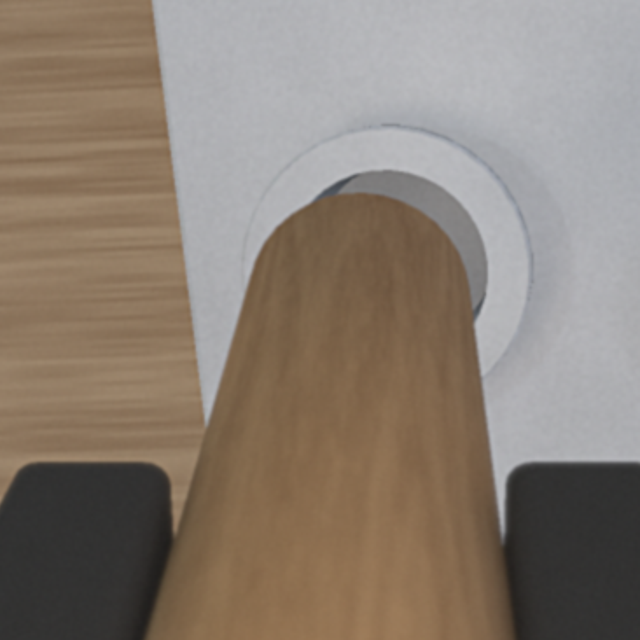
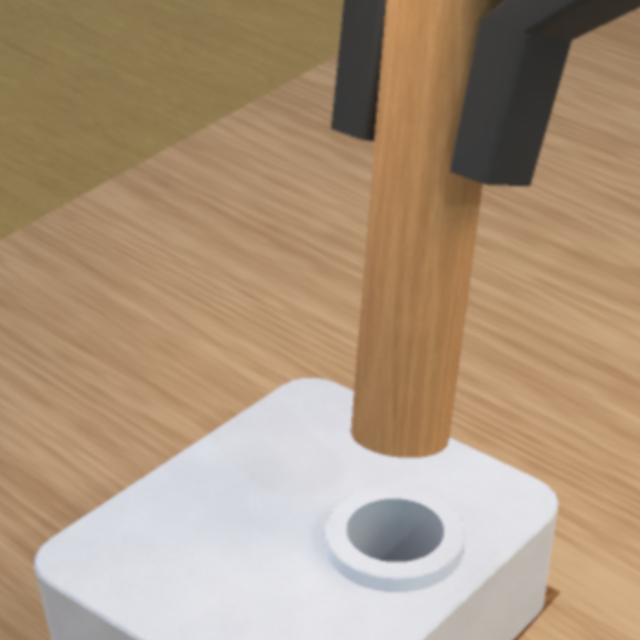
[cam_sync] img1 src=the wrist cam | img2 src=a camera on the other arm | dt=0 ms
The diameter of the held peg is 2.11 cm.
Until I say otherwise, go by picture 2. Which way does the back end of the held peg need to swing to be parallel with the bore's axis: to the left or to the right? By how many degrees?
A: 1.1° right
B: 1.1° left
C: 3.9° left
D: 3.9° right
C
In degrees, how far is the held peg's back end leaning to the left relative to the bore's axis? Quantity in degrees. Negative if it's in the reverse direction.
-3.9
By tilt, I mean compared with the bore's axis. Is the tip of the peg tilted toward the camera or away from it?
toward
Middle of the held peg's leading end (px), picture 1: (359, 300)
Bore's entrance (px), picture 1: (385, 272)
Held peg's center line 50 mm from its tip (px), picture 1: (343, 513)
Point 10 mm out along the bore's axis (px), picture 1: (376, 281)
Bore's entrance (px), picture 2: (395, 529)
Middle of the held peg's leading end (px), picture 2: (399, 435)
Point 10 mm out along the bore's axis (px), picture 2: (396, 495)
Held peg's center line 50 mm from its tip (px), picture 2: (425, 198)
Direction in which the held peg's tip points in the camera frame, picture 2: [-0.12, 0.83, 0.55]
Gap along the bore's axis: 26 mm
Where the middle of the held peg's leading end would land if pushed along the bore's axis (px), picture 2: (396, 529)
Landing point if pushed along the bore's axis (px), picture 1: (383, 275)
